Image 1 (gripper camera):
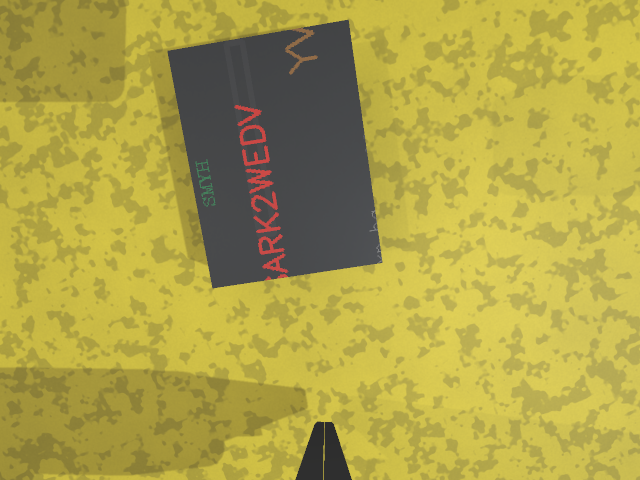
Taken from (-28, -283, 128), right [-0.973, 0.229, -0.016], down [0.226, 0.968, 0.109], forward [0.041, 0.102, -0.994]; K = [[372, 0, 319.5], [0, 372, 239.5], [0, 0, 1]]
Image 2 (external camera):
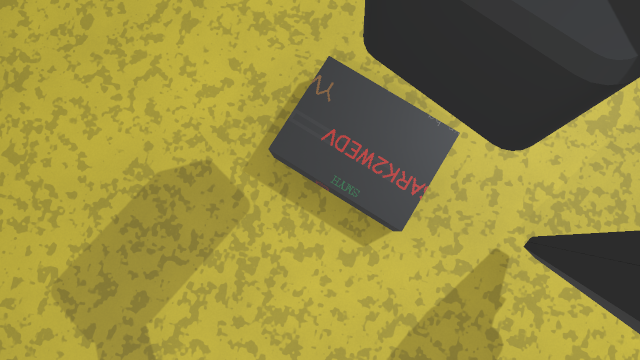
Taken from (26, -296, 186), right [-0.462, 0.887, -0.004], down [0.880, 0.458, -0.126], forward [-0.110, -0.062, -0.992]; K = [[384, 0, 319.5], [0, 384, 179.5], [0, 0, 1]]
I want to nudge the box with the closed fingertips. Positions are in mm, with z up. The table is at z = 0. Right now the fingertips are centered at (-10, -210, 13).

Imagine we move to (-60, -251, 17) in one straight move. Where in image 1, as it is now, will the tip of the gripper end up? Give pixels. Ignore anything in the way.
(451, 276)

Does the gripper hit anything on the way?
No.

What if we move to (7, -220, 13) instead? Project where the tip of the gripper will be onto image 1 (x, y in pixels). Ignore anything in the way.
(267, 412)
